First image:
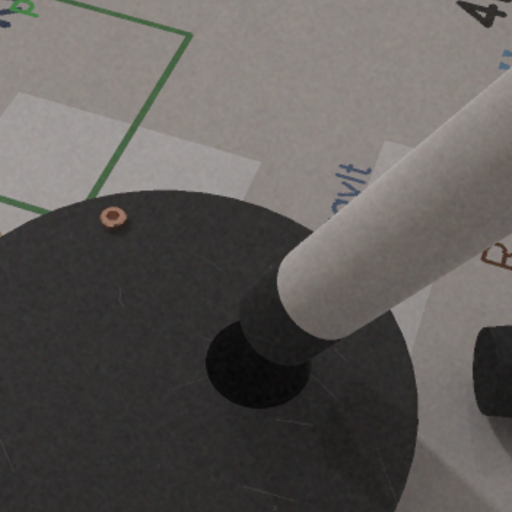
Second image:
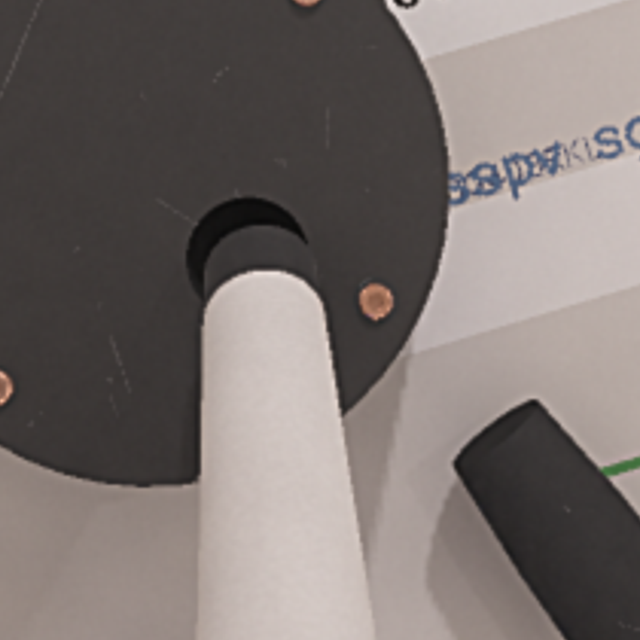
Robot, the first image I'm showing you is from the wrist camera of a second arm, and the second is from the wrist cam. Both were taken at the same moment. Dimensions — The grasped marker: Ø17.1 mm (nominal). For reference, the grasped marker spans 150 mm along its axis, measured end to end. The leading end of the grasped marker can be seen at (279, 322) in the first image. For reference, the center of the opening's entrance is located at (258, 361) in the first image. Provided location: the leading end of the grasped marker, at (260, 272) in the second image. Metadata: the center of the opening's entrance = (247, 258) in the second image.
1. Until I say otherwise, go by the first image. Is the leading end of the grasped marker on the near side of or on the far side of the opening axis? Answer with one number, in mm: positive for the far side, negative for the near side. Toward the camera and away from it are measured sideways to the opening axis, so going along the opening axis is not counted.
2

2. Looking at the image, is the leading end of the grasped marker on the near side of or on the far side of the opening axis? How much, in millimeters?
Far side, 2 mm

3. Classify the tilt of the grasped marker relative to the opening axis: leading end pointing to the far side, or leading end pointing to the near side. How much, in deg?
Far side, 8.0°

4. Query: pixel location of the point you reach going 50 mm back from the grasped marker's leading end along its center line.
(453, 196)

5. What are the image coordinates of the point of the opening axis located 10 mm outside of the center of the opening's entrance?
(260, 333)

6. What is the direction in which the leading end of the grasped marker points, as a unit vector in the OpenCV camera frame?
[-0.49, 0.35, 0.80]

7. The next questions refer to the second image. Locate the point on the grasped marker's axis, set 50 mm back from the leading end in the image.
(275, 484)

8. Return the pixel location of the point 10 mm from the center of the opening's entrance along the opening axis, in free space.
(240, 261)

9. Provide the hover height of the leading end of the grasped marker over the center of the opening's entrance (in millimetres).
11 mm

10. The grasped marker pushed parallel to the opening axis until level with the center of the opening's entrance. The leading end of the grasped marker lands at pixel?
(267, 268)

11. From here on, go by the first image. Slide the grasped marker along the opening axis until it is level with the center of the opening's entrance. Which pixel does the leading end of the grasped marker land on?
(276, 354)
